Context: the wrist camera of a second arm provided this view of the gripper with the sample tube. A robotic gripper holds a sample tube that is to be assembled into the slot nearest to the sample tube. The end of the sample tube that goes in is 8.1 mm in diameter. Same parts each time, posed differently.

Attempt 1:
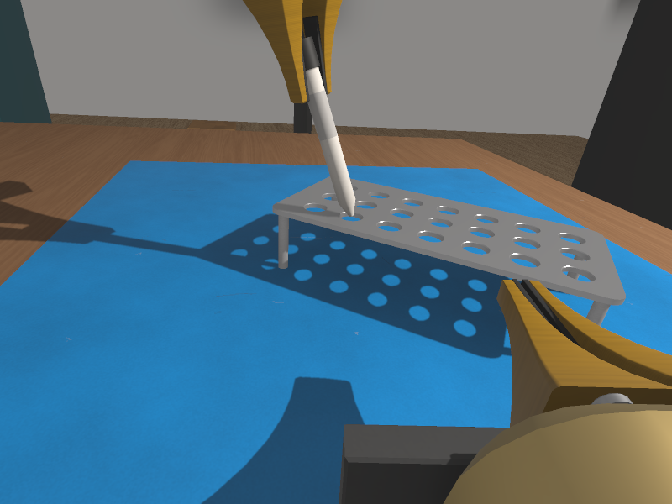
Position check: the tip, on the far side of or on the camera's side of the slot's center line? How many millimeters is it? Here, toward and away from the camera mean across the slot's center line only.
camera's side, 0.6 mm
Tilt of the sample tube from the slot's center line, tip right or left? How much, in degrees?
right, 21°
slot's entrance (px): (350, 216)
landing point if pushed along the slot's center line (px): (351, 216)

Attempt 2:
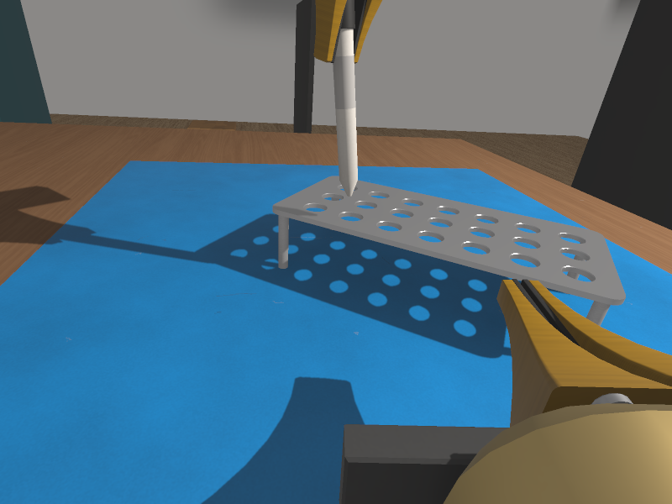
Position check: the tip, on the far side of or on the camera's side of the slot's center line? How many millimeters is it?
camera's side, 4.5 mm
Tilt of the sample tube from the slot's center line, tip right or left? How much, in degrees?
right, 8°
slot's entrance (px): (350, 216)
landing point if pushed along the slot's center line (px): (347, 219)

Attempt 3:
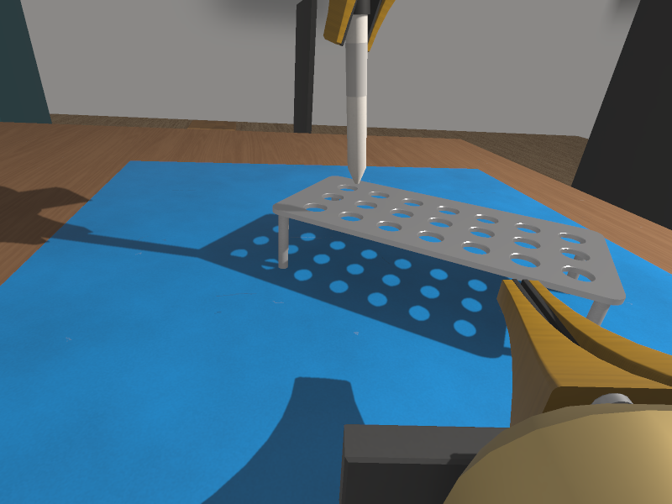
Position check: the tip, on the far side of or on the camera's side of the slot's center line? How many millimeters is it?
camera's side, 0.7 mm
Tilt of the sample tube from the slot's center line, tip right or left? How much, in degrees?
right, 6°
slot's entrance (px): (350, 216)
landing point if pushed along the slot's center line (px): (353, 217)

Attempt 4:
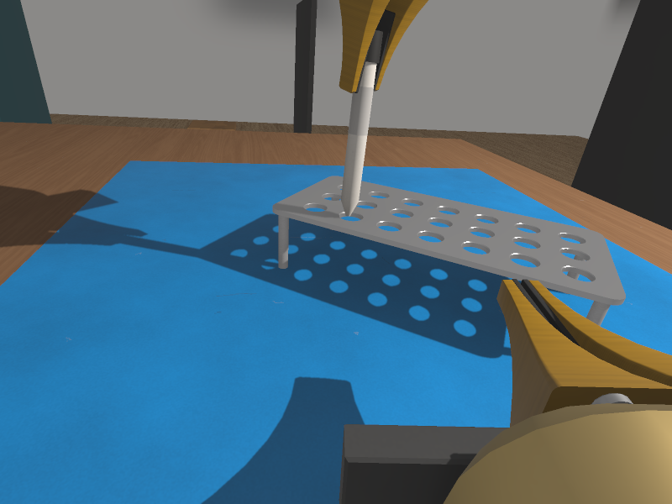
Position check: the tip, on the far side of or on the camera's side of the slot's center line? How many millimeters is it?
camera's side, 2.1 mm
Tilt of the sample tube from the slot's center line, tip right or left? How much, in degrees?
left, 1°
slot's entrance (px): (350, 216)
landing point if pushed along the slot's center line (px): (347, 217)
